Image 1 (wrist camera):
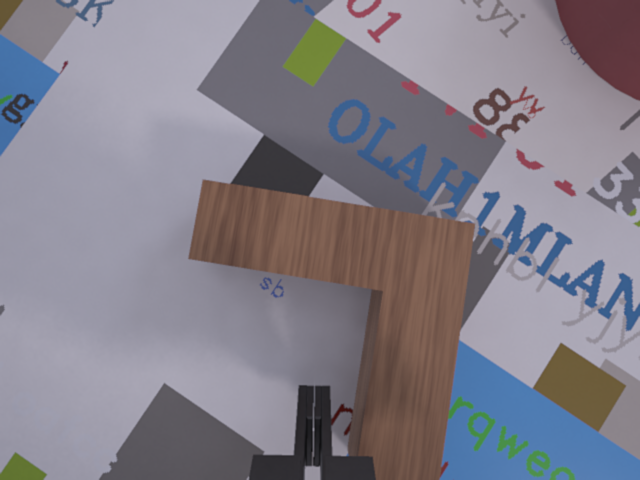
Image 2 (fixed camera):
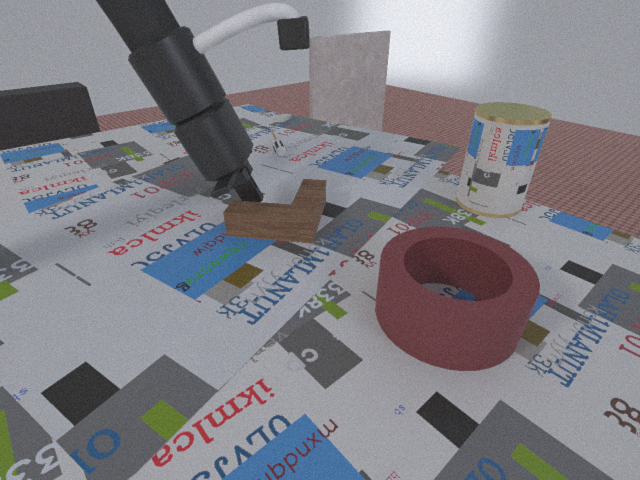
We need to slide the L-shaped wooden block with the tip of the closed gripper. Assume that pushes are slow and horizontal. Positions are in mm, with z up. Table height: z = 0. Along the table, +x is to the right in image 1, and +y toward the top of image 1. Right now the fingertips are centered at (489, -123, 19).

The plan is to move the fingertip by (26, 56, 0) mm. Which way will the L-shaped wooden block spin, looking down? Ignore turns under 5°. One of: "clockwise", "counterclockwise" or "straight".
straight
